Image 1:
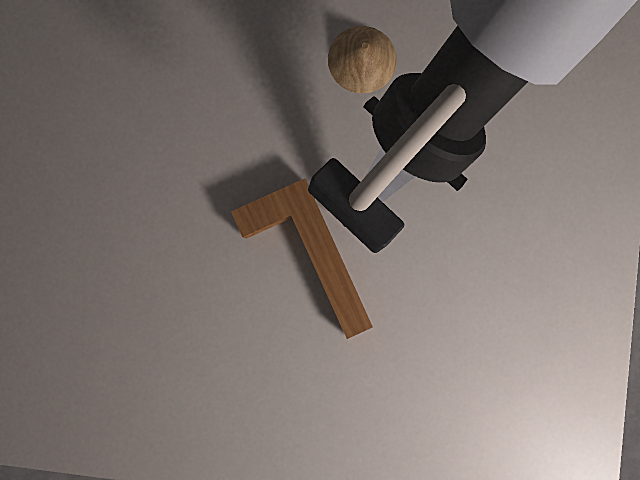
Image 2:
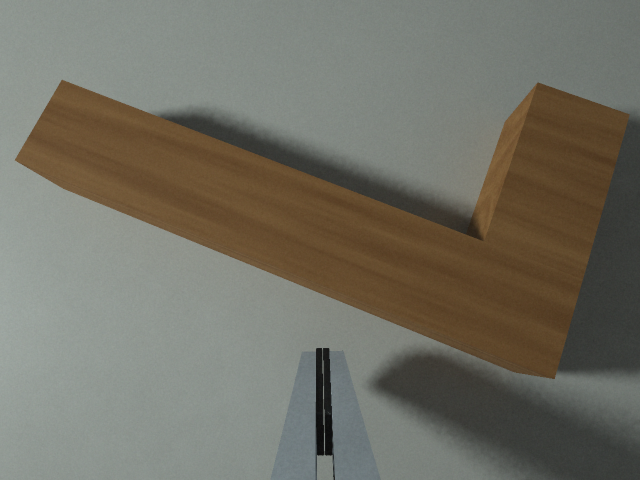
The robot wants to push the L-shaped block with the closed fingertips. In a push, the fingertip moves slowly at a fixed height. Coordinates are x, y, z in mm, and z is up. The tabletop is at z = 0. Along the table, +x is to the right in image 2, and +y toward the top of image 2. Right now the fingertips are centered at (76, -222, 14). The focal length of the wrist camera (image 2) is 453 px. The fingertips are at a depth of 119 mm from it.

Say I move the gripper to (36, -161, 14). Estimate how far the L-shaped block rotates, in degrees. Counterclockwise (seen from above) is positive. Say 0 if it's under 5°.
-17

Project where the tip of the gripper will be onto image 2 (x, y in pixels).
(185, 150)

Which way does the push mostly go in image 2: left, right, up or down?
up

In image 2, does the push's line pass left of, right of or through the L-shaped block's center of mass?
Left of it
